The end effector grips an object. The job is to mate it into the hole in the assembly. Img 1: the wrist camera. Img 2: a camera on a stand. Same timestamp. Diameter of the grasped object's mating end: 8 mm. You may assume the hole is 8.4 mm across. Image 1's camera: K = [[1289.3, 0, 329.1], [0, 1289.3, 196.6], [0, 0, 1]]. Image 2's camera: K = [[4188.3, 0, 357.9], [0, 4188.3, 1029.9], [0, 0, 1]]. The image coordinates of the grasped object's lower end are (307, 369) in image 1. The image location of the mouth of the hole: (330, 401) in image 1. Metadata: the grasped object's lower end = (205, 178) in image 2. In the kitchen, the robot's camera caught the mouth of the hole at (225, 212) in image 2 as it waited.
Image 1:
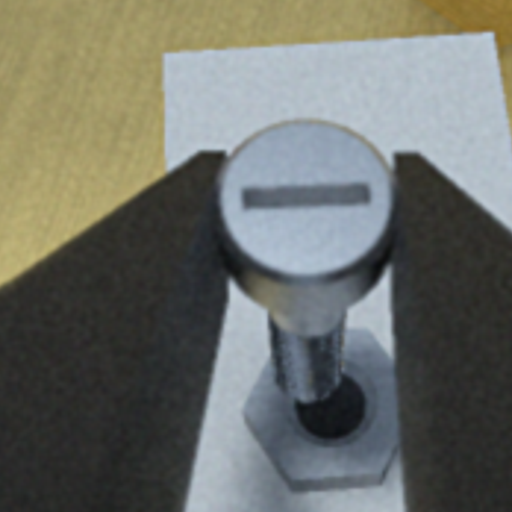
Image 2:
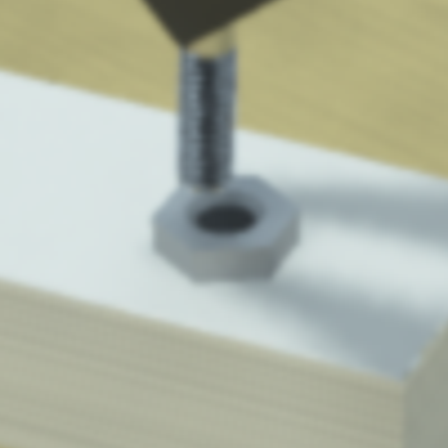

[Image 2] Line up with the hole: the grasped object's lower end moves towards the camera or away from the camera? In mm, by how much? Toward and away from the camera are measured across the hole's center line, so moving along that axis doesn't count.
away, 1.5 mm
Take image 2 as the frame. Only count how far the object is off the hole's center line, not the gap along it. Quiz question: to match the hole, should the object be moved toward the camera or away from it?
Away from it
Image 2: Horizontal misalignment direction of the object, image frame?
left
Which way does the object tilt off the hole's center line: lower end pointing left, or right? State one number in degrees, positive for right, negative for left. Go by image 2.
-3
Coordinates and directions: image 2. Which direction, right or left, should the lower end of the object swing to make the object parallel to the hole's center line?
right
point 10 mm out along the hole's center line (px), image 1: (331, 369)
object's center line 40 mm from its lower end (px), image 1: (306, 218)
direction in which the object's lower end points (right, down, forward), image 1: [-0.01, 0.44, 0.90]
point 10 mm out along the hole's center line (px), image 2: (223, 149)
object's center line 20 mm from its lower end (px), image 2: (208, 49)
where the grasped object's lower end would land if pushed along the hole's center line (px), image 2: (206, 219)
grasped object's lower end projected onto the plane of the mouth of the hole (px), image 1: (307, 389)
